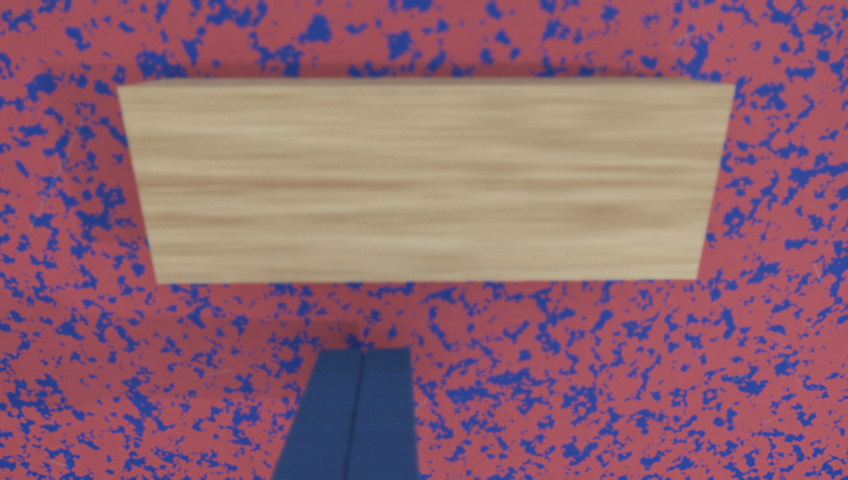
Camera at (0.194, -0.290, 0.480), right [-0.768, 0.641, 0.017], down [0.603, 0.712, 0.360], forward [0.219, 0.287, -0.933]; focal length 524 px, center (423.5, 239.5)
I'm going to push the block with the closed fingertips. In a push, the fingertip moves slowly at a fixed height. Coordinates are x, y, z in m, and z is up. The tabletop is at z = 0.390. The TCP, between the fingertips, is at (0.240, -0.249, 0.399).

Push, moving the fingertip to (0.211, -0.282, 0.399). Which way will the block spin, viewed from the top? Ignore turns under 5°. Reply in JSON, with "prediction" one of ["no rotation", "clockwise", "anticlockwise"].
{"prediction": "clockwise"}

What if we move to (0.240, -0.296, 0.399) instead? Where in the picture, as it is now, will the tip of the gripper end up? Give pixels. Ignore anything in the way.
(172, 205)
